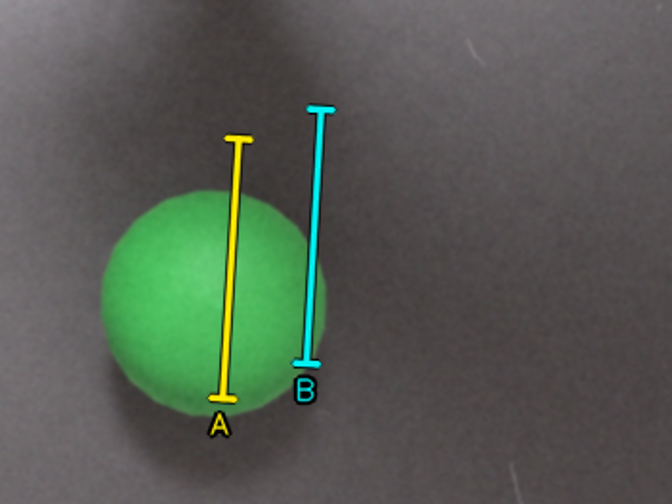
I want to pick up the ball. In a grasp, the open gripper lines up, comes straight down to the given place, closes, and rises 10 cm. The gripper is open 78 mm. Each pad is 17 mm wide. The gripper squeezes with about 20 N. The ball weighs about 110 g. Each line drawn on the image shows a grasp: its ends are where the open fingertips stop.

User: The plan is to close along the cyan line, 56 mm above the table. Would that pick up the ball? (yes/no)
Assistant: no
